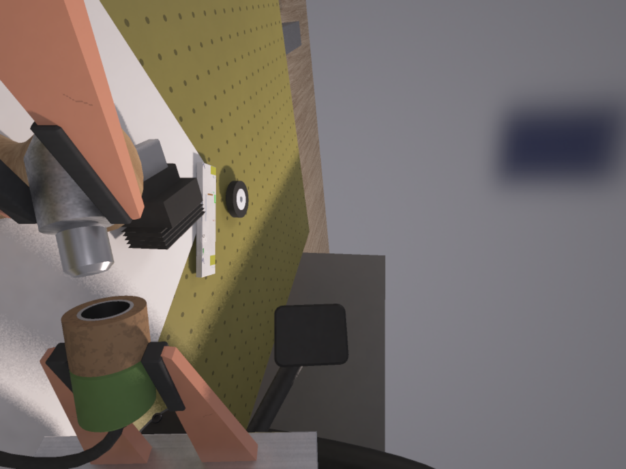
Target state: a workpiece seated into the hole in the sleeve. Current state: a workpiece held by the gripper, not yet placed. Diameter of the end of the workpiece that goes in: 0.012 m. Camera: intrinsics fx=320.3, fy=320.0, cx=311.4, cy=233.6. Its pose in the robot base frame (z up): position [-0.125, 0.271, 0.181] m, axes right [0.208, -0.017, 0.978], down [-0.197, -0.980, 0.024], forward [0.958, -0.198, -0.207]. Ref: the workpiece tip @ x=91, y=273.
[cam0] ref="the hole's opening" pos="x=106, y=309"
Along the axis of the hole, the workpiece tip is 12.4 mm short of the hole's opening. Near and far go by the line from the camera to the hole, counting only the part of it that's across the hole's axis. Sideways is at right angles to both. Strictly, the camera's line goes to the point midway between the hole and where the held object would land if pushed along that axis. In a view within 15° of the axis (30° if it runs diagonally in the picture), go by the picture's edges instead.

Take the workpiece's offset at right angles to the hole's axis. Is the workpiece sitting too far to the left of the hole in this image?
Yes
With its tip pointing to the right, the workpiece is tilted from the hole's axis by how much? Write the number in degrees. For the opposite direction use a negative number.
+4.0
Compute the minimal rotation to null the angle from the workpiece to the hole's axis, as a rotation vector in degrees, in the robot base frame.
[19, 0, 12]
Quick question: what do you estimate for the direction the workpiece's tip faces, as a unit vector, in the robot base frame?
[-0.21, -0.93, 0.30]
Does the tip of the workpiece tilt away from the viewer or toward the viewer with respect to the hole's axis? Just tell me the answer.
Toward
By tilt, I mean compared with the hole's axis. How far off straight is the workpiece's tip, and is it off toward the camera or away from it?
22.1°, toward the camera
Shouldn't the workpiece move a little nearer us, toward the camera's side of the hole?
No
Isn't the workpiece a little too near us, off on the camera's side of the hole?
Yes
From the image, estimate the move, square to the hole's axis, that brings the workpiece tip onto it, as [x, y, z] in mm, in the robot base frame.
[3.4, 0.0, -0.1]
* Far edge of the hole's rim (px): x=105, y=302
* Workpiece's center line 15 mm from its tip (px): x=79, y=222
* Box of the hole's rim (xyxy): [80, 301, 130, 319]
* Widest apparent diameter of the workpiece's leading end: 36 px
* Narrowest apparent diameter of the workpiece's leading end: 3 px
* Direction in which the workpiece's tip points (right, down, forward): [0.27, 0.96, -0.07]
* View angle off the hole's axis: 68.8 deg
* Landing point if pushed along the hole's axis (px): x=96, y=314
